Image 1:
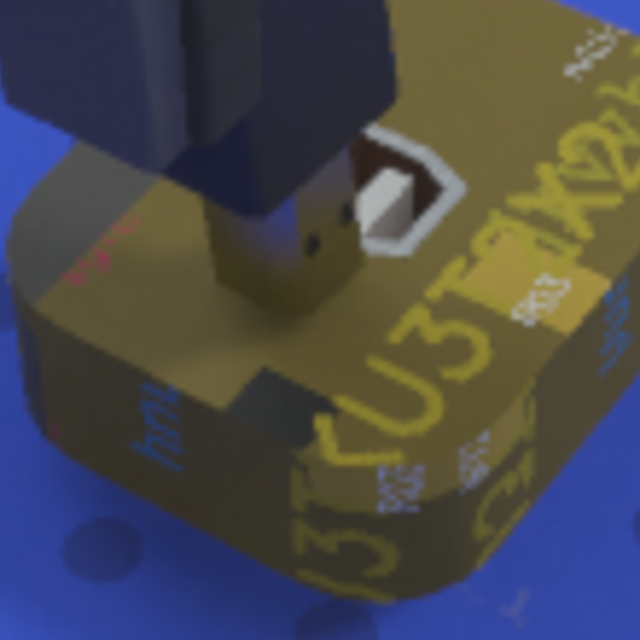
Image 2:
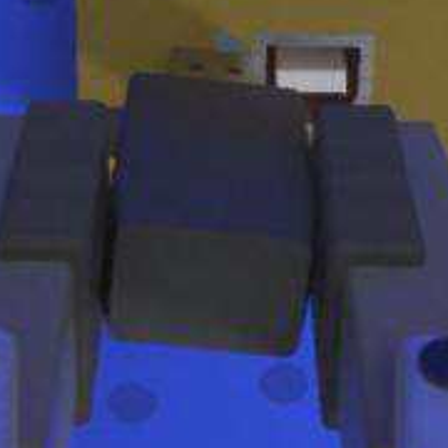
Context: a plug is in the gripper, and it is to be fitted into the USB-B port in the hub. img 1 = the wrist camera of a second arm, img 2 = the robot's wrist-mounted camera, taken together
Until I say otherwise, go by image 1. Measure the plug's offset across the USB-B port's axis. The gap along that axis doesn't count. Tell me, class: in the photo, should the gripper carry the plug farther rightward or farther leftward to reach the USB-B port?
It should carry it farther rightward.

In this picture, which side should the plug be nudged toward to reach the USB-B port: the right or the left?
It should be nudged toward the right.

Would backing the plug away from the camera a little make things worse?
No

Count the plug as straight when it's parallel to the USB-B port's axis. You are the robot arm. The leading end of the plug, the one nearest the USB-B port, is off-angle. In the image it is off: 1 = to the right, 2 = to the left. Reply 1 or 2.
1

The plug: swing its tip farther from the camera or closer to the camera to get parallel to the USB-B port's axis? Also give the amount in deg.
farther, 4°

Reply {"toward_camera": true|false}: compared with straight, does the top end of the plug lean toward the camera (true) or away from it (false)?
{"toward_camera": false}

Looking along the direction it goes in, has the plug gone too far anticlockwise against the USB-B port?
No

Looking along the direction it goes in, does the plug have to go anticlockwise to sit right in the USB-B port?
Yes

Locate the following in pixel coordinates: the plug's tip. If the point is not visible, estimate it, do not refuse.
[297, 271]

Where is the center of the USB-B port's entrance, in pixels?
[373, 192]

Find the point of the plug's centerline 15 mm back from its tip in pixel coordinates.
[269, 100]

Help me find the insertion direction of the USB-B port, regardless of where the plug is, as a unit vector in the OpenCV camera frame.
[0.05, 0.70, 0.71]

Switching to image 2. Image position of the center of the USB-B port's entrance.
[312, 85]

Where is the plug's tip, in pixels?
[210, 87]

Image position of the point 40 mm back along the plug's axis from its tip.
[208, 276]

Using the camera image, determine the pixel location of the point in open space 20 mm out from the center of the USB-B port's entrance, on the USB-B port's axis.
[324, 191]

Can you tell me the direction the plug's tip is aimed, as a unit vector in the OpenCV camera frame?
[0.00, -0.27, 0.96]

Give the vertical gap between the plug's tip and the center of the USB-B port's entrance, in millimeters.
0.6 mm

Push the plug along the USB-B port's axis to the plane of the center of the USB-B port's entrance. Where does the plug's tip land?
[210, 84]

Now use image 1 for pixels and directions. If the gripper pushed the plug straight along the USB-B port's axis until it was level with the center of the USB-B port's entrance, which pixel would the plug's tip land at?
[297, 277]

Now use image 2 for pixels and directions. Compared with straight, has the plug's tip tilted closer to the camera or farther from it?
Farther from the camera.

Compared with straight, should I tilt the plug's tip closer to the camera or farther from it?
Closer to the camera.
